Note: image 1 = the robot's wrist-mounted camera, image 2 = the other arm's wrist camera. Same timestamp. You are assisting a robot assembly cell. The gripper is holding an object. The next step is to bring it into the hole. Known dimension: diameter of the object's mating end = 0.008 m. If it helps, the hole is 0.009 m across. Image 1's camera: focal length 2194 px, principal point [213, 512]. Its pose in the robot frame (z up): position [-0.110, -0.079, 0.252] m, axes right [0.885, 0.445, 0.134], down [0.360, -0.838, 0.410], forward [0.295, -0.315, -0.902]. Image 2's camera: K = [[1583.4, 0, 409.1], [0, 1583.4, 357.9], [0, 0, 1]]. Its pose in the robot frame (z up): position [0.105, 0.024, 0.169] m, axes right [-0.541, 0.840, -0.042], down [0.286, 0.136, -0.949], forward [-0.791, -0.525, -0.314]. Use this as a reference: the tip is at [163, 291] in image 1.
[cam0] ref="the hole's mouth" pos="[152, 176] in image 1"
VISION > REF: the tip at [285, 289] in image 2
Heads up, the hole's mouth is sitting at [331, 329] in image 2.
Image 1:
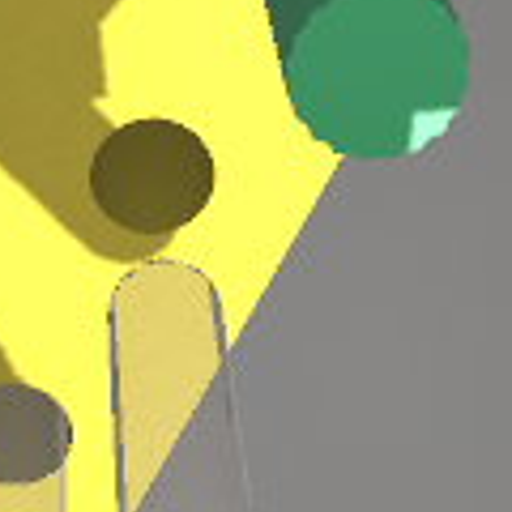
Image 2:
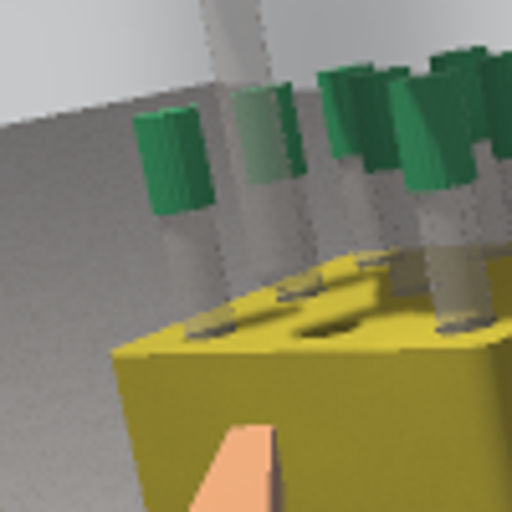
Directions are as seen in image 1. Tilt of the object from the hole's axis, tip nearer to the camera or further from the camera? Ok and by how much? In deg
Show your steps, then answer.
If it were straight, the object would be seen about 27° from end-on
It's seen about 27° from end-on
Its rear end leans 27 - 27 = 0°
Answer: 0°
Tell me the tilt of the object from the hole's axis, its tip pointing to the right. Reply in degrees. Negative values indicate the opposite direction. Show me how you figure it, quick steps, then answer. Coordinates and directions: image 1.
Tip at [163, 291]
20 mm back along its center line: [177, 435]
If it were straight, that would be at [177, 435]
The difference has a component of 0.0 px to the left
At about 15.95 px/mm, that's 0.0 / 15.95 = 0.0 mm
Its rear end leans asin(0.0 / 20) = 0° that way
Answer: 0
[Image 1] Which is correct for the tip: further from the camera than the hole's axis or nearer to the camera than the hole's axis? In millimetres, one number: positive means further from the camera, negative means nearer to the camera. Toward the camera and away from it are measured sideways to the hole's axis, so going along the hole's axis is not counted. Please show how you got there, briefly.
Image 1: tip at [163, 291], hole at [152, 176]
Image 2: tip at [285, 289], hole at [331, 329]
Let g be the gap along the axis, d the offset away from image 1's camera, and s the offset to the right in image 1
s ≈ -0.1 mm
In image 1 it looks 8.0 mm out along the axis: 0.4 g + 0.91 d = 8.0
In image 2 it looks 7.1 mm out along the axis: 0.98 g + 0.02 d - 0.2 s = 7.1
Solving: g = 7.1 mm, d = 5.7 mm
Answer: 5.7
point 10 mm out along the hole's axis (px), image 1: [158, 236]
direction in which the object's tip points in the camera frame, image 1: [-0.06, -0.54, 0.84]
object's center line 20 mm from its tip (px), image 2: [259, 155]
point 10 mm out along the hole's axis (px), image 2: [318, 264]
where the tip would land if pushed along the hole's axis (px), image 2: [294, 335]
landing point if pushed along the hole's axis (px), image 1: [158, 247]
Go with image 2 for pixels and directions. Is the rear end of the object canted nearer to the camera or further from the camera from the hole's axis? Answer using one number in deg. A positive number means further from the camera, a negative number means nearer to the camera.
0
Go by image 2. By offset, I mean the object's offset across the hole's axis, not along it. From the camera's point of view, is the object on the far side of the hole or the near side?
The far side
